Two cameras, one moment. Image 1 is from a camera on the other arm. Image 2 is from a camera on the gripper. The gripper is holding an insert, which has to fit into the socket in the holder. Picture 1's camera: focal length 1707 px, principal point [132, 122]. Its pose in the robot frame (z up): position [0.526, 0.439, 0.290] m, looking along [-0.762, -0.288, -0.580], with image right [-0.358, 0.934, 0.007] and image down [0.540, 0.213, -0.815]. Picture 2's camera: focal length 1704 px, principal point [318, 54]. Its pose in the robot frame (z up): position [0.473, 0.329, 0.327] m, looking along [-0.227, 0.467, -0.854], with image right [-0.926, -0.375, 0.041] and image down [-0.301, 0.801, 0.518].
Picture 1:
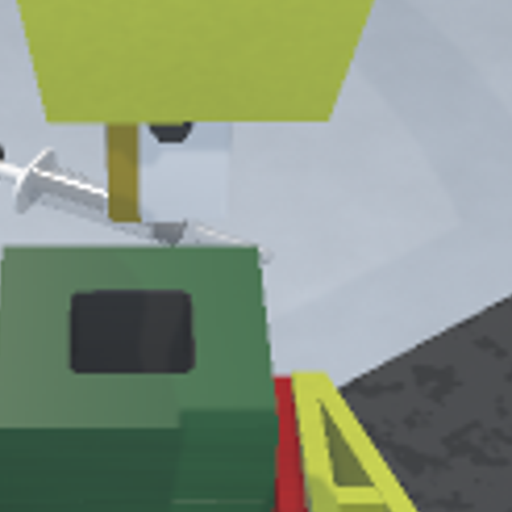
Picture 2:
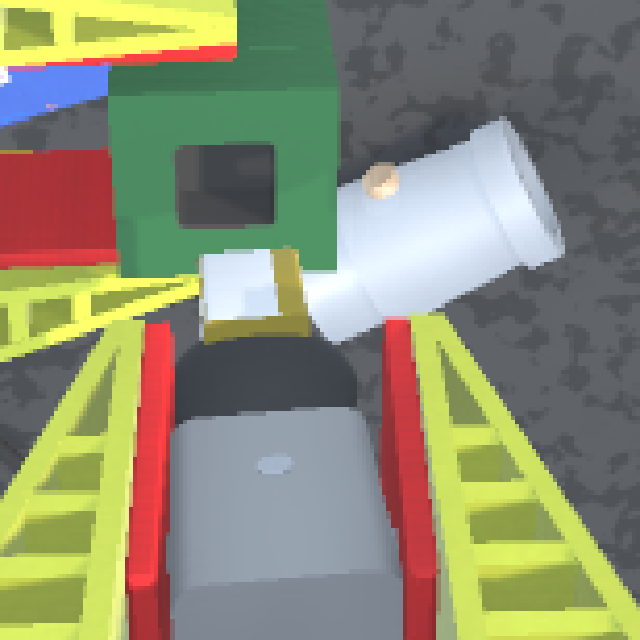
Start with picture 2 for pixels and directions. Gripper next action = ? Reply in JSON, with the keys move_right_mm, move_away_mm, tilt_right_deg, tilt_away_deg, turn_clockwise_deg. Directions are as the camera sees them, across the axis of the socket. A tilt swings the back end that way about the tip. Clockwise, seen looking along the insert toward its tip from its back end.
{"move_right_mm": -1.5, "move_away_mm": -2.3, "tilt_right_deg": -3, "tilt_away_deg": 1, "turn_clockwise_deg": 1}

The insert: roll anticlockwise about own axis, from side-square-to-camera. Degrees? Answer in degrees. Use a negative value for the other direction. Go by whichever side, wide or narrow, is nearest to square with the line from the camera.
-4
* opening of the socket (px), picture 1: [131, 330]
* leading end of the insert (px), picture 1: [165, 189]
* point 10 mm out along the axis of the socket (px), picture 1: [131, 213]
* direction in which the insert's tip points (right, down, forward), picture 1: [0.01, 0.85, 0.52]
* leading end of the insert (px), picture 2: [248, 288]
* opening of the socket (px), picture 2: [225, 186]
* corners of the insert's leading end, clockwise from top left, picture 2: [197, 252], [297, 245], [298, 323], [201, 331]
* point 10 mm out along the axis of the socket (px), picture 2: [228, 260]
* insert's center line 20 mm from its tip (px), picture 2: [270, 466]
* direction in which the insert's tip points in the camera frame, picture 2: [-0.11, -0.50, 0.86]
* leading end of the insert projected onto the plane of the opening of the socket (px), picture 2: [244, 208]
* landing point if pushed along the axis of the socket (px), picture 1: [164, 315]

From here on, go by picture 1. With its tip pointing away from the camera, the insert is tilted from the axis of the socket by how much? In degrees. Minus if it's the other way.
-2
